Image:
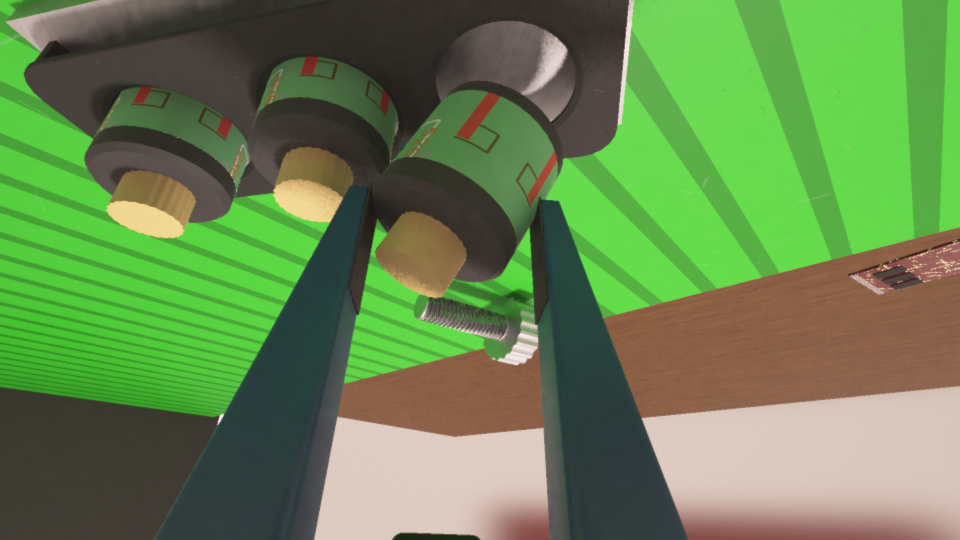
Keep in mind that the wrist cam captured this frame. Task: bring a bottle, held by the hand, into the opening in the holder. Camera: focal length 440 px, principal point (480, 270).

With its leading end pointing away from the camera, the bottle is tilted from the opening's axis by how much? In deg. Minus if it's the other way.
2
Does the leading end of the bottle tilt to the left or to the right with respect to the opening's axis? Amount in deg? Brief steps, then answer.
Leading end at (502, 138)
50 mm back along its center line: (417, 261)
If it were straight, that would be at (502, 282)
The difference has a component of 85.3 px to the left
At about 3.84 px/mm, that's 85.3 / 3.84 = 22.2 mm
Its tail end leans asin(22.2 / 50) = 26° that way, so its leading end points to the right
=> Right, 26°
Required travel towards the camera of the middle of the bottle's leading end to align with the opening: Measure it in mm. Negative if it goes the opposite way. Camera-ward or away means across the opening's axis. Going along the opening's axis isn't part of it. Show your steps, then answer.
Leading end at (502, 138), opening at (505, 91)
Gap along the axis ≈ 13.1 mm
Pushed straight in, it lands at (502, 108)
Its miss has a component of 17.4 px further from the camera
Scale that way ≈ 2.56 px/mm
Offset = 17.4 / 2.56 = 6.8 mm
=> 6.8
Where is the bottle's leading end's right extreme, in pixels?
(559, 157)
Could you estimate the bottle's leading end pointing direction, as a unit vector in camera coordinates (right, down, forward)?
[0.47, -0.77, 0.43]
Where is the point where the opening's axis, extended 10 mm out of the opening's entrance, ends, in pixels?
(505, 114)
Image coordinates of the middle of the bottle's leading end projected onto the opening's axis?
(505, 121)
